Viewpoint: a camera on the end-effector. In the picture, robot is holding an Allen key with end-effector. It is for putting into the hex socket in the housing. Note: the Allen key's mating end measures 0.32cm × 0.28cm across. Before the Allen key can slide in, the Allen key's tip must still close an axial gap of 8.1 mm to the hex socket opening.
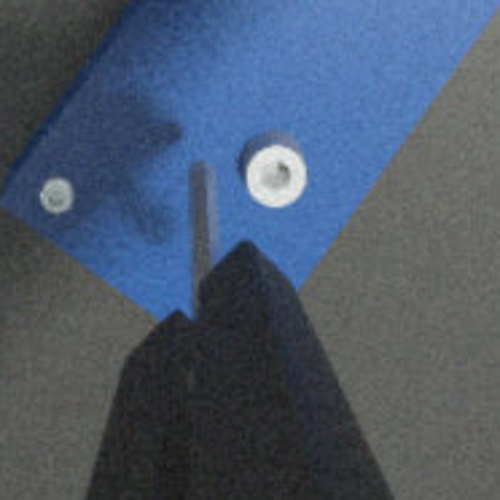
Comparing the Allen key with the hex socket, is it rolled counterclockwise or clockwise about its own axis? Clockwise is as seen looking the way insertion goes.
Clockwise

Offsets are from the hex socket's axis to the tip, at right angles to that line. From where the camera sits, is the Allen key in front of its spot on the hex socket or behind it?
in front

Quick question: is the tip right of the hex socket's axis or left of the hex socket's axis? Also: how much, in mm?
9 mm left

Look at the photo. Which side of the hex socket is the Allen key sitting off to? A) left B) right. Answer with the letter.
A
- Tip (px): (200, 171)
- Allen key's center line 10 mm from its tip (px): (203, 224)
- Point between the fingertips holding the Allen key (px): (208, 315)
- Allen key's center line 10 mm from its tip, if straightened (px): (201, 223)
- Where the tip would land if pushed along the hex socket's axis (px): (199, 136)
